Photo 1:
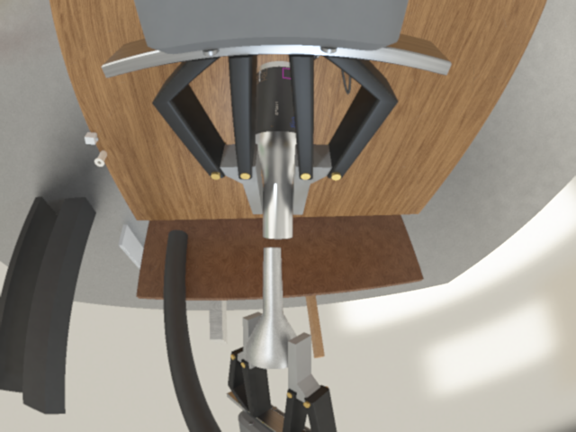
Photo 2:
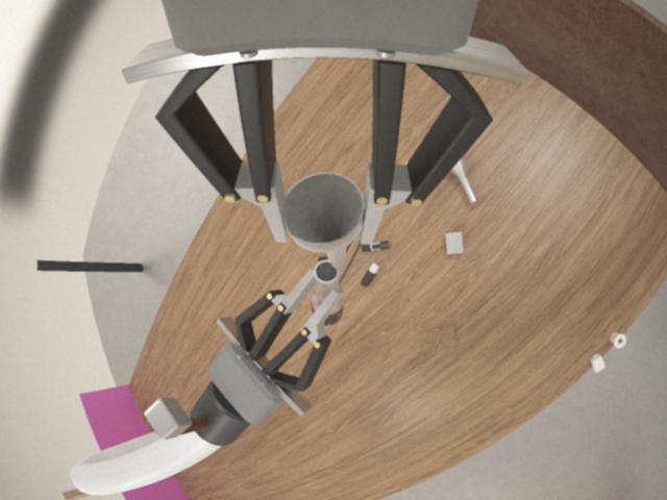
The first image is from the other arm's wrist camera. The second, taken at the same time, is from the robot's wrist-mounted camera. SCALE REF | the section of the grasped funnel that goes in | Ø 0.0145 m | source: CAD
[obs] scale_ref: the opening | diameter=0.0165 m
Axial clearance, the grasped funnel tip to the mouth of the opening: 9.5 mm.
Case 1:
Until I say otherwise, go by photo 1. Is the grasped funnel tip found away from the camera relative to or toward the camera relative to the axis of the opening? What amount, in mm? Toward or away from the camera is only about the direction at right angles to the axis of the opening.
9.5 mm away
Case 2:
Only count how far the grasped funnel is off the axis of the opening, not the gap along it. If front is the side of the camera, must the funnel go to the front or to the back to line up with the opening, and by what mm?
To the front, 9.5 mm.
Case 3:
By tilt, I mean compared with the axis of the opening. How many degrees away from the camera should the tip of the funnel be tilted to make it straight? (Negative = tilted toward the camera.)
-10°
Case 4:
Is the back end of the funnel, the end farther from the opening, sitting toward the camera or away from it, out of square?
Toward the camera
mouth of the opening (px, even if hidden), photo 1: [277, 236]
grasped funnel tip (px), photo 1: [272, 247]
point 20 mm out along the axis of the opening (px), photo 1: [277, 266]
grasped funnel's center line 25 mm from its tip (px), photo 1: [272, 283]
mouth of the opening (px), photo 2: [326, 271]
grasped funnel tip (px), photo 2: [339, 261]
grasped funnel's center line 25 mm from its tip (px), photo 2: [335, 248]
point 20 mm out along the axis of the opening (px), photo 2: [326, 259]
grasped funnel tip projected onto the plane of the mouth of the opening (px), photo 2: [338, 266]
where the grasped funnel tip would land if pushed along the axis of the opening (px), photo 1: [272, 234]
